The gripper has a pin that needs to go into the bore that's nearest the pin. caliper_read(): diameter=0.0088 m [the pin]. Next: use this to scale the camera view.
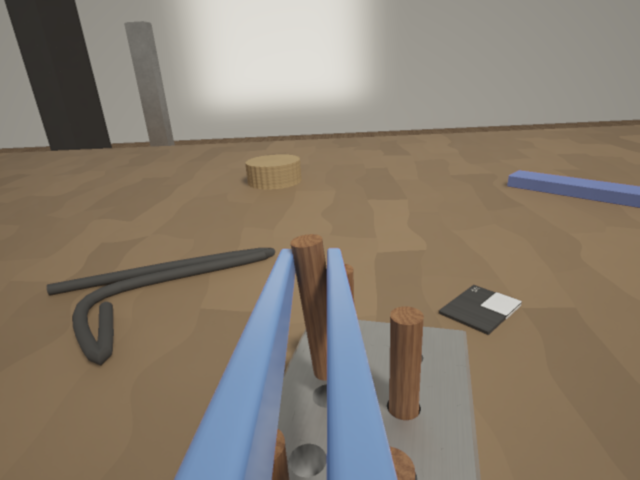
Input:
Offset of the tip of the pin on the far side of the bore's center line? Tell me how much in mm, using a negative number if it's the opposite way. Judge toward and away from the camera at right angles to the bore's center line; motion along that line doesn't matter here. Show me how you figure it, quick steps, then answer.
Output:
Leading end at (327, 370), bore at (328, 395)
Gap along the axis ≈ 7.3 mm
Pushed straight in, it lands at (328, 388)
Its miss has a component of 6.7 px to the far side
Scale that way ≈ 2.33 px/mm
Offset = 6.7 / 2.33 = 2.9 mm
Answer: 2.9
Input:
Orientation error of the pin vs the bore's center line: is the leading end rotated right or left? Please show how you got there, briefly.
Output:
Leading end at (327, 370)
30 mm back along its center line: (313, 286)
If it were straight, that would be at (322, 286)
The difference has a component of 8.7 px left
At about 3.53 px/mm, that's 8.7 / 3.53 = 2.5 mm
Its top leans asin(2.5 / 30) = 5° that way, so its leading end points right
Answer: Right
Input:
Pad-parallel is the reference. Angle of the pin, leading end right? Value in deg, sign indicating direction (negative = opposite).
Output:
7
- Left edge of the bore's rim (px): (312, 396)
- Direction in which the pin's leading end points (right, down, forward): [0.14, 0.91, 0.38]
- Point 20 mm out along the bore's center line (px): (325, 343)
